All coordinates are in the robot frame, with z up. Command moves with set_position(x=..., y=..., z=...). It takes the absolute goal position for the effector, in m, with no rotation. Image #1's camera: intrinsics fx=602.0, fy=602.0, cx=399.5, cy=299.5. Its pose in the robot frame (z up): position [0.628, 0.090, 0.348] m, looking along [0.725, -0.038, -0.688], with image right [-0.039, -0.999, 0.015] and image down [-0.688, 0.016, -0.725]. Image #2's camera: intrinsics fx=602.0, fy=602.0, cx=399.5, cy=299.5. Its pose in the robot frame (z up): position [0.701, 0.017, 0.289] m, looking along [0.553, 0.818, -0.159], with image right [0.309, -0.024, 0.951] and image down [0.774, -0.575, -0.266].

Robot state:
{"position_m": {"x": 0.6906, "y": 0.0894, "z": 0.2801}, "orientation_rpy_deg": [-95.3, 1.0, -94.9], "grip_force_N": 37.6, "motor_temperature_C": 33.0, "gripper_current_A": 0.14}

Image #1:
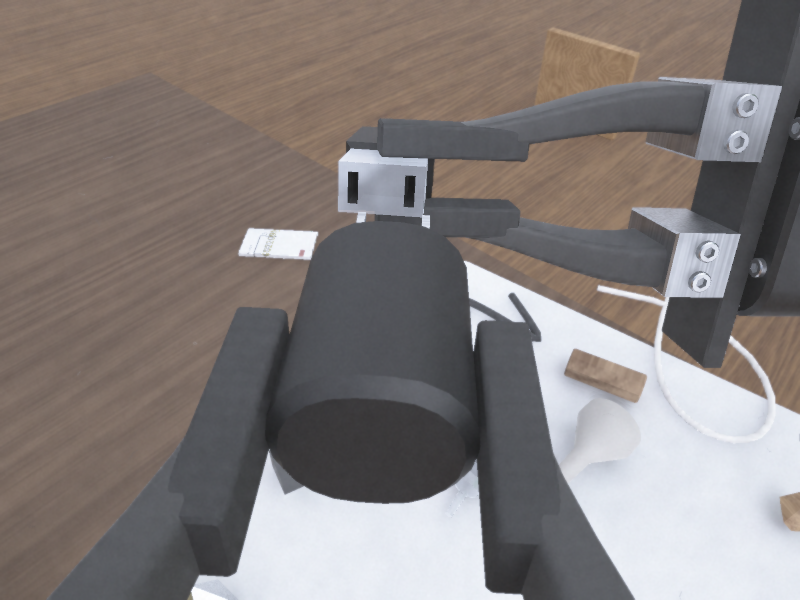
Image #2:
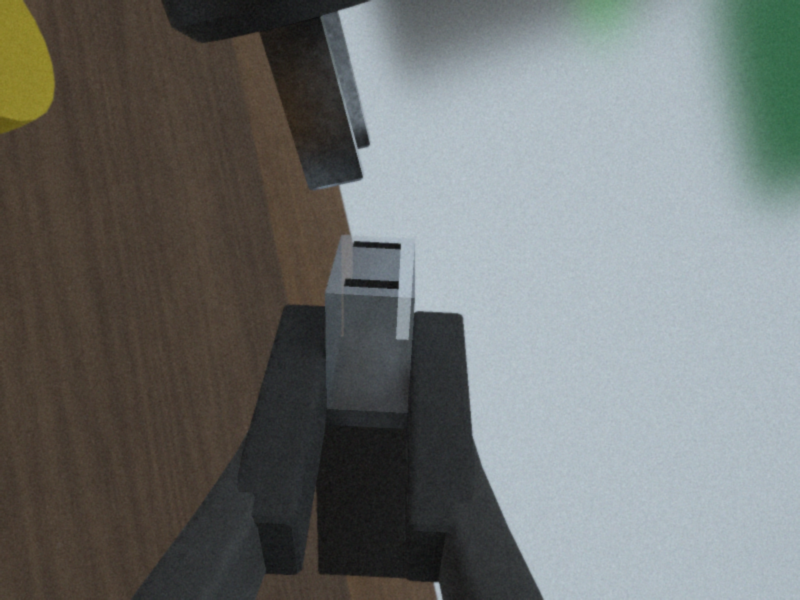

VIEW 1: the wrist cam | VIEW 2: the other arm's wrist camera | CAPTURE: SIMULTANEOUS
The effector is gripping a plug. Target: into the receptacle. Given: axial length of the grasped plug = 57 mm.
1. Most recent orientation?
[-95.3, 1.0, -94.9]
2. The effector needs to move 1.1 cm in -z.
set_position(x=0.6906, y=0.0894, z=0.2691)
